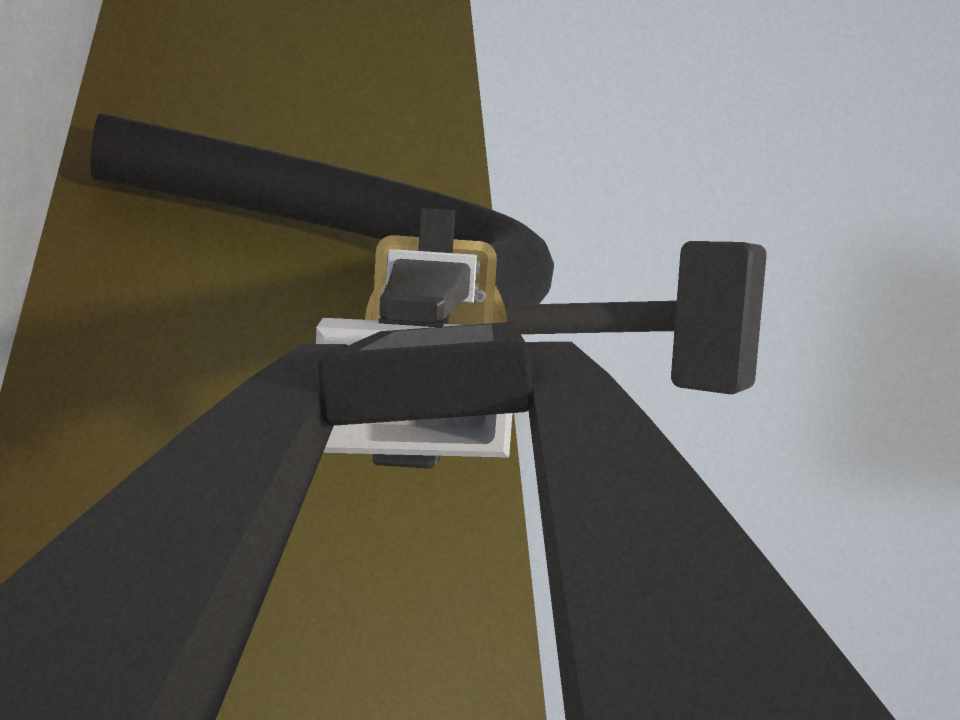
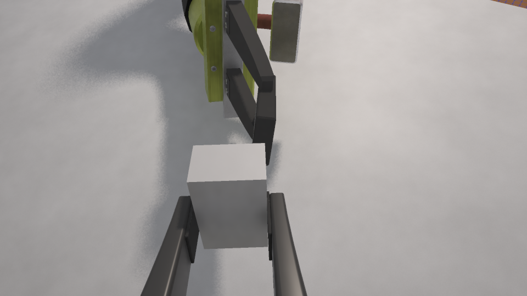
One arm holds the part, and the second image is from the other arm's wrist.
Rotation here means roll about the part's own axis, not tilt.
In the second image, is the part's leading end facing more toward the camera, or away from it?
toward
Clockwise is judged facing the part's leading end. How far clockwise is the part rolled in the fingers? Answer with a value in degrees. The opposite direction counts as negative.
3
